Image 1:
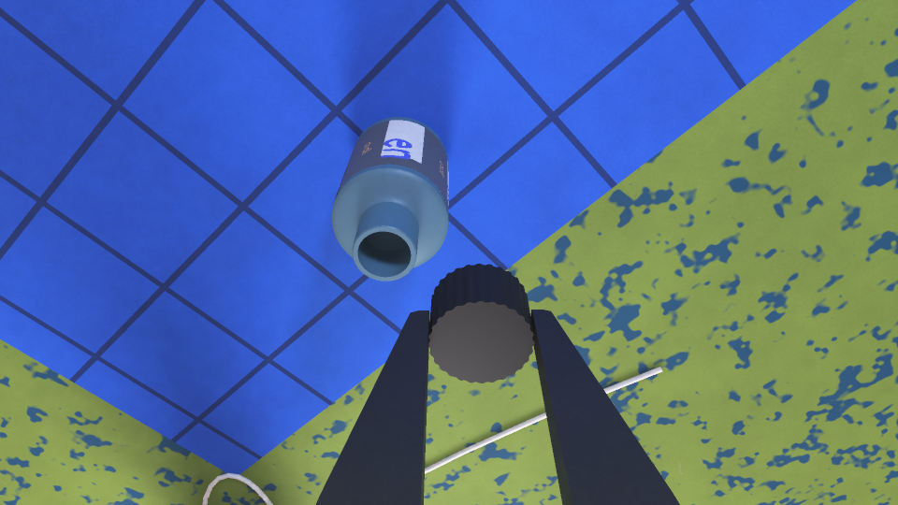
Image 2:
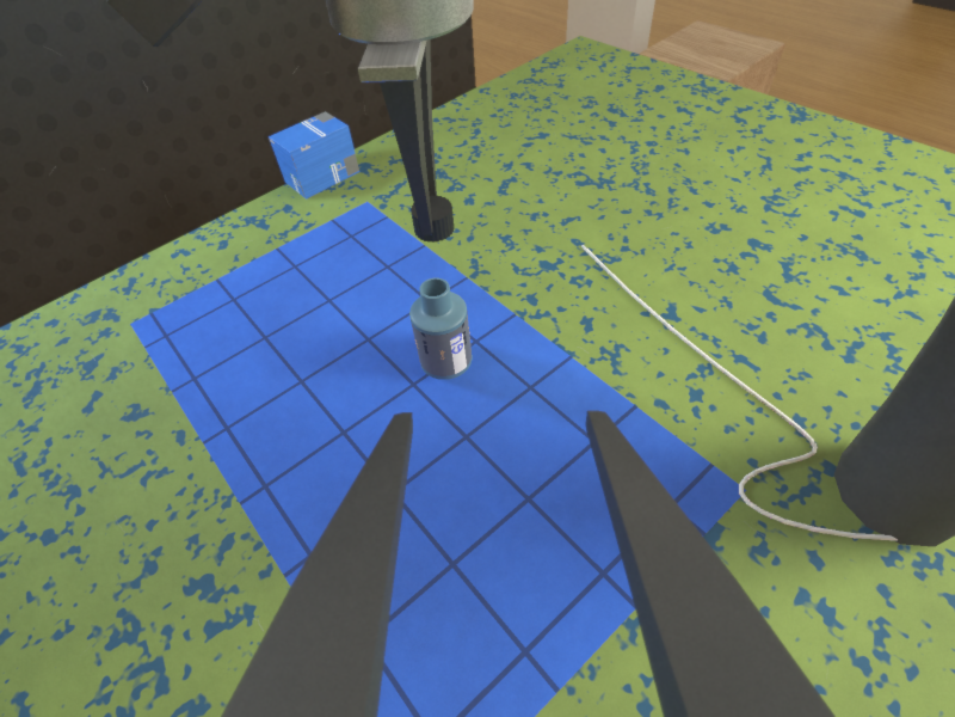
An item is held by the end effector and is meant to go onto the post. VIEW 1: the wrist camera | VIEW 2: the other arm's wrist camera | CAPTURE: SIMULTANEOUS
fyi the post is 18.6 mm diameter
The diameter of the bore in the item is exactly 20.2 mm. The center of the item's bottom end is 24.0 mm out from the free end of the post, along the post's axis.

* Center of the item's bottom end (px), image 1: (479, 304)
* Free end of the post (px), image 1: (384, 254)
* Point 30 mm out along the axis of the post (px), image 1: (373, 317)
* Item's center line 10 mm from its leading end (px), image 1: (480, 329)
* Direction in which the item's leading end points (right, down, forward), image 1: [0.02, -0.52, 0.85]
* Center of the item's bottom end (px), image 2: (434, 229)
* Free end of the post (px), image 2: (434, 287)
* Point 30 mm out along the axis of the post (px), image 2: (427, 249)
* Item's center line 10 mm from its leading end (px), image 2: (432, 215)
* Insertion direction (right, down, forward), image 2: [0.07, 0.63, 0.77]
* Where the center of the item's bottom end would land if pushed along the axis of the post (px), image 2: (438, 259)
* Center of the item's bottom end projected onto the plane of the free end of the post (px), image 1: (475, 255)
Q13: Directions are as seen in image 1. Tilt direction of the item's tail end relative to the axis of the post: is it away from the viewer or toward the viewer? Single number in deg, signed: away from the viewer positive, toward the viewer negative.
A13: 1
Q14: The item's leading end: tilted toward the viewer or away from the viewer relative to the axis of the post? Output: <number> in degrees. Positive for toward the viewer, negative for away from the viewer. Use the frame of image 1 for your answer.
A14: 1
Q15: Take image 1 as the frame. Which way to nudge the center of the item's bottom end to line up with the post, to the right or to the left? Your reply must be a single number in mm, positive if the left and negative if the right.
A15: 26
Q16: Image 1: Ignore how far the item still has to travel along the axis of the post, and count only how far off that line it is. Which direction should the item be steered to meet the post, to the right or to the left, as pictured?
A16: It should be steered to the left.
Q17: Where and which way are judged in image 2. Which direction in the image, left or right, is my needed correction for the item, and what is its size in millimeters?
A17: Left, 6 mm
